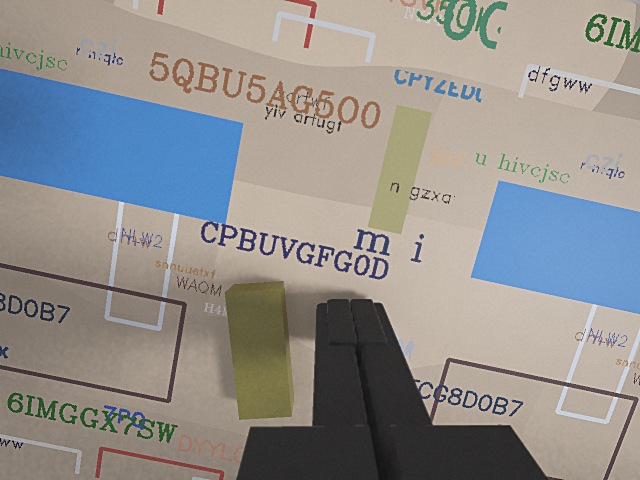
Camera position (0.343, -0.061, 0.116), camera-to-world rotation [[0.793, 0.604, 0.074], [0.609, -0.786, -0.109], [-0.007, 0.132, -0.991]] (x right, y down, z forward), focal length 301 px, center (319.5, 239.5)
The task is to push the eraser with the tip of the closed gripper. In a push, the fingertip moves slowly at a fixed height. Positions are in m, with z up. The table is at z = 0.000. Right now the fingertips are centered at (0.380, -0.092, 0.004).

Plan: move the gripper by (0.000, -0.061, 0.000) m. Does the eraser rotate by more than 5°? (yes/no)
yes
